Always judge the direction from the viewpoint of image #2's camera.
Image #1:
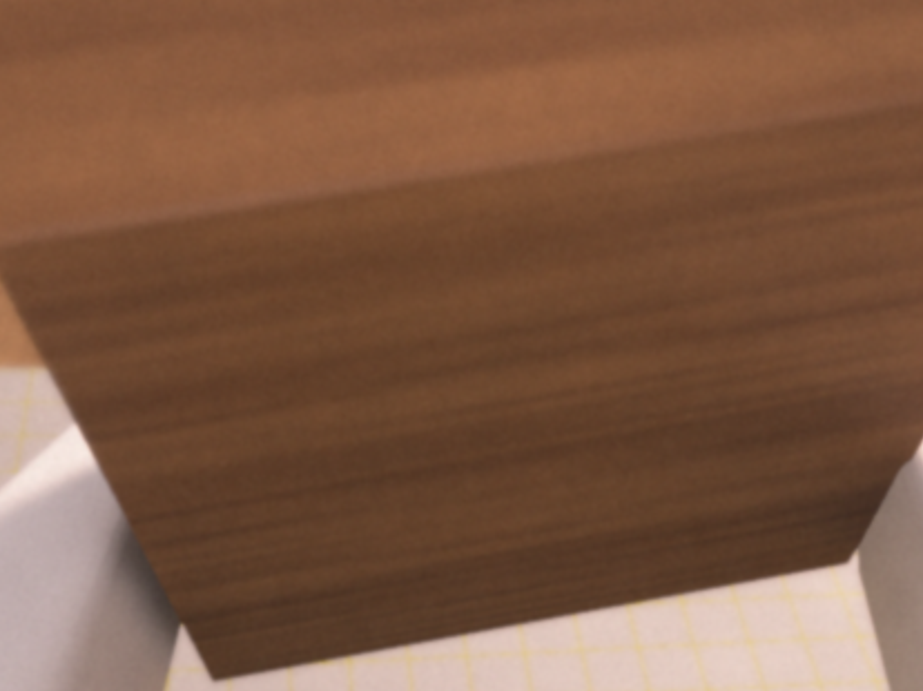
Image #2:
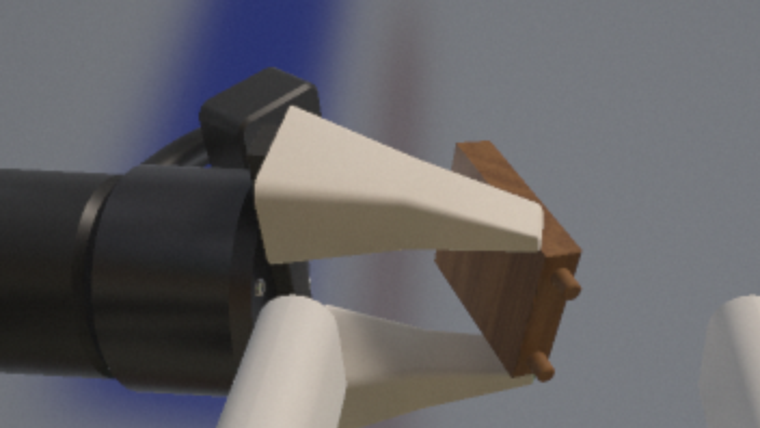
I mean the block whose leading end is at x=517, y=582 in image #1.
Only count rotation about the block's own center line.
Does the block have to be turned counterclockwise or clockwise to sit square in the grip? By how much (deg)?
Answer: 11.3° counterclockwise
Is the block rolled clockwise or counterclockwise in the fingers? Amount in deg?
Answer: 11.3° clockwise
